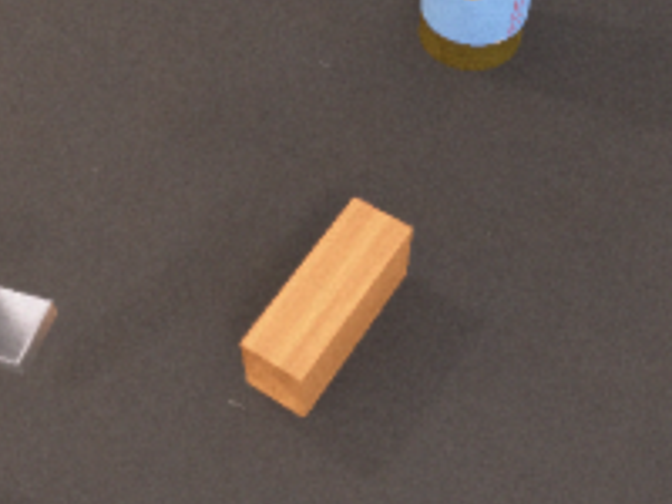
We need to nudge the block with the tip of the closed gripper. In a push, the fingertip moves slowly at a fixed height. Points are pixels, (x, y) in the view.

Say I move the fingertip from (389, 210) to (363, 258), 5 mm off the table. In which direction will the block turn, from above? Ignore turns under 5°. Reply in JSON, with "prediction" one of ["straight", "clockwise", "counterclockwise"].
{"prediction": "straight"}
